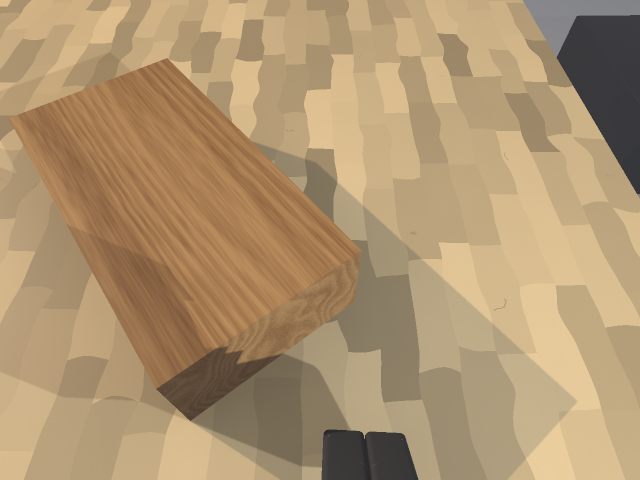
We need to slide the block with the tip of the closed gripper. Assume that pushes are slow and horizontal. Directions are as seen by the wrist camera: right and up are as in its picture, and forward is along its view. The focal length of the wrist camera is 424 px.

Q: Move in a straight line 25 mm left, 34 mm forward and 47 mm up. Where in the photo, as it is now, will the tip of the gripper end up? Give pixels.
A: (279, 267)

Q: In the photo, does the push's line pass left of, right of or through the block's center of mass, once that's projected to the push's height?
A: Right of it

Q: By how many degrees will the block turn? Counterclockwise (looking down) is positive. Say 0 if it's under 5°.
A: 9

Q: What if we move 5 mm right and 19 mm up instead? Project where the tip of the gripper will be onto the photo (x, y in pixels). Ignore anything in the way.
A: (383, 386)

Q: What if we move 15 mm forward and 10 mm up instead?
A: (357, 399)
